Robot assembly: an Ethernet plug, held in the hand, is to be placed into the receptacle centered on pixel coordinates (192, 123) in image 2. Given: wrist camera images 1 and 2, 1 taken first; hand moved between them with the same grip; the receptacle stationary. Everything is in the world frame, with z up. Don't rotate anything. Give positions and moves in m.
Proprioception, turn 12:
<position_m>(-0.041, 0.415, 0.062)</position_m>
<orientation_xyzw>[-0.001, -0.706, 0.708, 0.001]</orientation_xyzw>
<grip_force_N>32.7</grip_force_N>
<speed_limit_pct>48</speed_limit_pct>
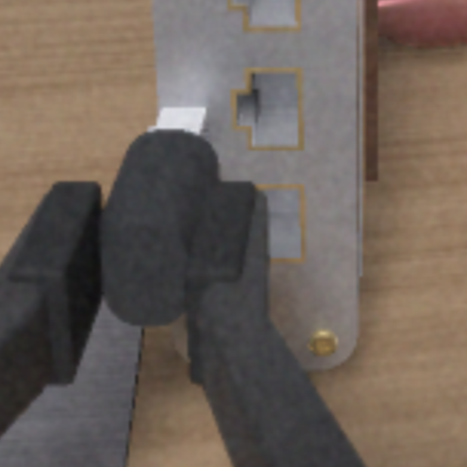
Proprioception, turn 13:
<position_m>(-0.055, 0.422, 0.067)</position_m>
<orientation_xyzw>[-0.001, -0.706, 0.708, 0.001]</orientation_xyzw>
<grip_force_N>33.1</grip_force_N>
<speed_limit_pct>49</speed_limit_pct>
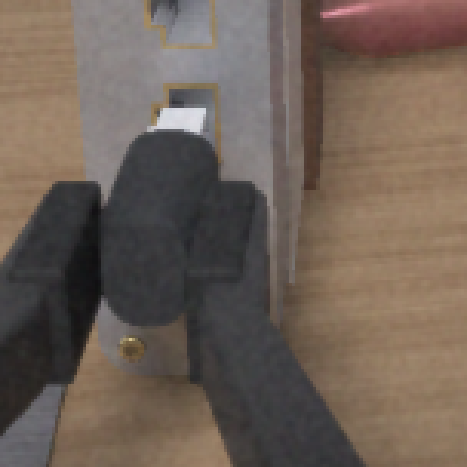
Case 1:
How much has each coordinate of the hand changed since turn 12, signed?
(-0.014, 0.007, 0.005)

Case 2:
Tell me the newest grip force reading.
33.1 N

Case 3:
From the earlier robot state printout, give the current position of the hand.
(-0.055, 0.422, 0.067)
